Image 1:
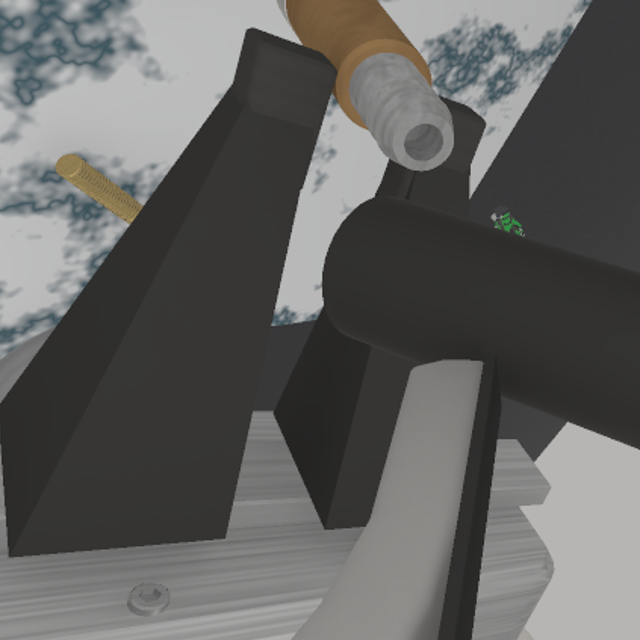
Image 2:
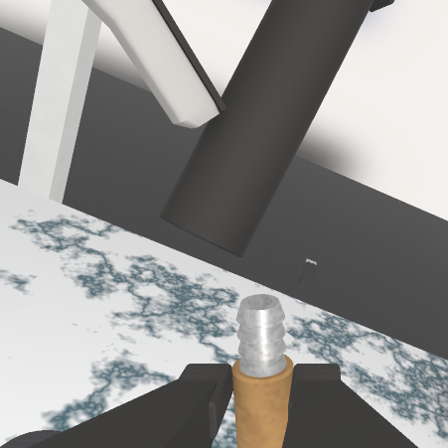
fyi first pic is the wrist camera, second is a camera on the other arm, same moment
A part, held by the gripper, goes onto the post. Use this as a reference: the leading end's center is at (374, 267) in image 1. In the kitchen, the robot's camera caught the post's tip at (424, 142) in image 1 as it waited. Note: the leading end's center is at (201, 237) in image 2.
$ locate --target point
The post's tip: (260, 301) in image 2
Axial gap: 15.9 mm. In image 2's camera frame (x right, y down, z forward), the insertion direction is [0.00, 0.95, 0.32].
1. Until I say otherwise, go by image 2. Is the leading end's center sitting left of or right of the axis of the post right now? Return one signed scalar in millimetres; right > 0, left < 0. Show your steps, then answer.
Leading end at (201, 237), post at (260, 301)
Gap along the axis ≈ 15.9 mm
Pushed straight on, it lands at (208, 322)
Its miss has a component of 53.0 px left
Scale that way ≈ 5.41 px/mm
Offset = 53.0 / 5.41 = 9.8 mm
=> -9.8
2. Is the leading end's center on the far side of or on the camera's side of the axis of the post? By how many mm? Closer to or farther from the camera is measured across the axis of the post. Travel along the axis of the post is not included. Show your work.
Image 2: leading end at (201, 237), post at (260, 301)
Image 1: leading end at (374, 267), post at (424, 142)
Let g be the gap along the axis, d the offset away from image 2's camera, and s the offset to the right in image 2
s ≈ -9.8 mm
In image 2 it looks 11.4 mm out along the axis: 0.91 g + 0.41 d + 0.02 s = 11.4
In image 1 it looks 7.4 mm out along the axis: 0.56 g - 0.6 d + 0.57 s = 7.4
Solving: g = 15.8 mm, d = -6.9 mm
=> Camera's side, 6.9 mm
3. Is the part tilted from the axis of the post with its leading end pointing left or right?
Left
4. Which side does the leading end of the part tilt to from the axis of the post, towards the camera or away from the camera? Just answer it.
Towards
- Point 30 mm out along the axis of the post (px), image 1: (530, 294)
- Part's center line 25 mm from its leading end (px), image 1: (583, 340)
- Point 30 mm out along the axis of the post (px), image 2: (252, 147)
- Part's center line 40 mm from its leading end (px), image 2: (306, 34)
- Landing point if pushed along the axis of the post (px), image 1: (332, 188)
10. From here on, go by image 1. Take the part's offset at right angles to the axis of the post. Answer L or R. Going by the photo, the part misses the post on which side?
L
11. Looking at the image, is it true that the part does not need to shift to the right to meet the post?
No
